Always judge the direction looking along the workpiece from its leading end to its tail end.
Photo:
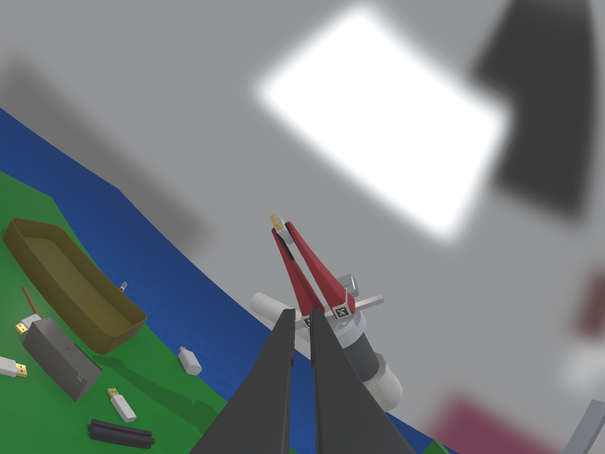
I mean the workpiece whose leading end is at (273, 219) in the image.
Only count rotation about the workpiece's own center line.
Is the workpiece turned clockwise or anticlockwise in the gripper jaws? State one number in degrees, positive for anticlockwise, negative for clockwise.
11
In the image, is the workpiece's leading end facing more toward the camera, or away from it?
toward
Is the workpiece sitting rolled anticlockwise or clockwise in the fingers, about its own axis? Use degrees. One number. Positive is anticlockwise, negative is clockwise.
11
